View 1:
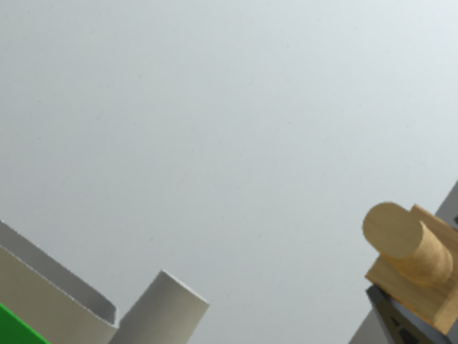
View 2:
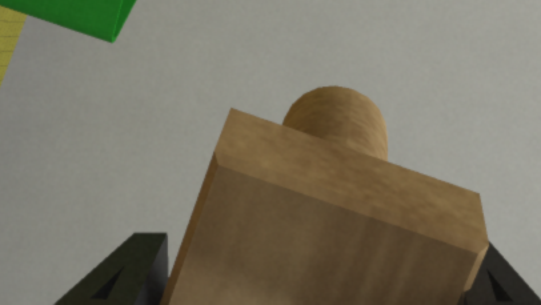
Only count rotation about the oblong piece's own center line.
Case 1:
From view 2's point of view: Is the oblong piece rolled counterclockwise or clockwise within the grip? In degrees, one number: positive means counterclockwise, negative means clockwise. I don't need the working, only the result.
-19
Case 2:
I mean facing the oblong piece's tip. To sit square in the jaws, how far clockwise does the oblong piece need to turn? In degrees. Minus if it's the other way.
19
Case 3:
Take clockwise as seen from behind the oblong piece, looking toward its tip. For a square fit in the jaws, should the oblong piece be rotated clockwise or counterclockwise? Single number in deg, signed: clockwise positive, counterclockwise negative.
-19
